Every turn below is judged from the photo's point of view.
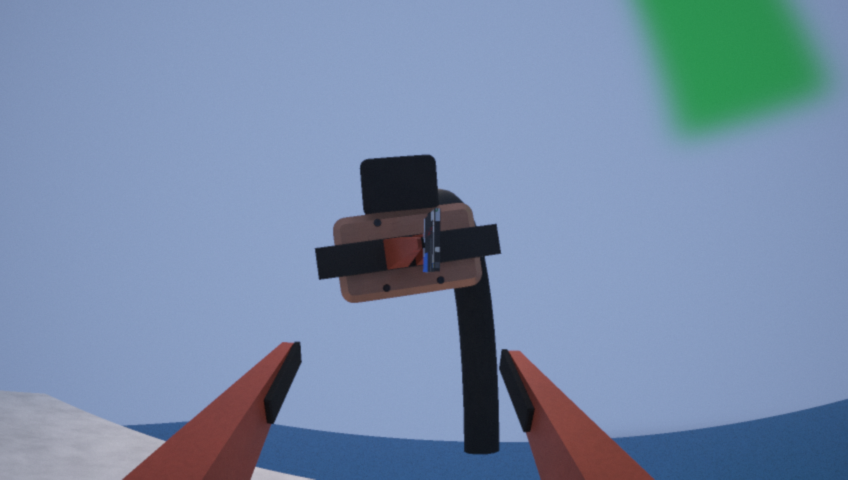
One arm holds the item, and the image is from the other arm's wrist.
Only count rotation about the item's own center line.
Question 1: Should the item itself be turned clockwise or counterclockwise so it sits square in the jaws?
counterclockwise
